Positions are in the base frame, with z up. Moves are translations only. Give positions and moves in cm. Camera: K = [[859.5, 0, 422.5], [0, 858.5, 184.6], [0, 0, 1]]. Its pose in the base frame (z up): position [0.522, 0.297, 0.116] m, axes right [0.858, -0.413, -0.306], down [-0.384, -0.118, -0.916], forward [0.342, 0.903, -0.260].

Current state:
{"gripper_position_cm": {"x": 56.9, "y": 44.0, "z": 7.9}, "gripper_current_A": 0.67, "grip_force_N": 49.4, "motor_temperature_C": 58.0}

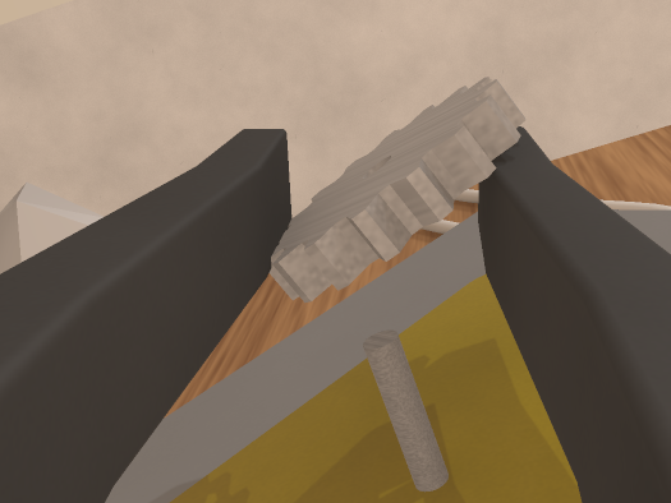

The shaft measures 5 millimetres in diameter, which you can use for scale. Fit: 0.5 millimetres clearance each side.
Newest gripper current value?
0.67 A
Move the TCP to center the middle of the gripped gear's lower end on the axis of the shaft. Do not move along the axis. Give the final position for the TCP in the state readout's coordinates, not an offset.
{"x": 55.0, "y": 41.4, "z": 7.9}
